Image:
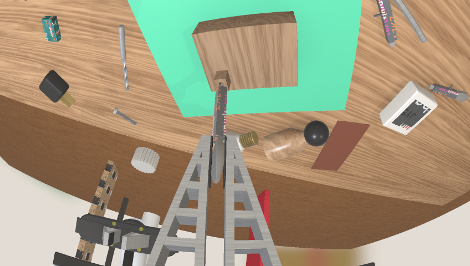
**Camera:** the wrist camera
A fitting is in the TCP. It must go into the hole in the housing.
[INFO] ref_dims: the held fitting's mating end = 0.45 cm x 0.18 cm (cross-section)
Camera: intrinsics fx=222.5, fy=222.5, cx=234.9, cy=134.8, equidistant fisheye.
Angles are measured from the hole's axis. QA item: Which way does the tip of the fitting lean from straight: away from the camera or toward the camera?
The tip leans 2.7° away from the camera.
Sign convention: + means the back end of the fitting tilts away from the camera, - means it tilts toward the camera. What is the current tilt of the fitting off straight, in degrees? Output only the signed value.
-2.7
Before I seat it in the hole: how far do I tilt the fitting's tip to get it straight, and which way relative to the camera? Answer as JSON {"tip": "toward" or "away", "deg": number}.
{"tip": "toward", "deg": 2.7}
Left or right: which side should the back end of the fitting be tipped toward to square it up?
Left
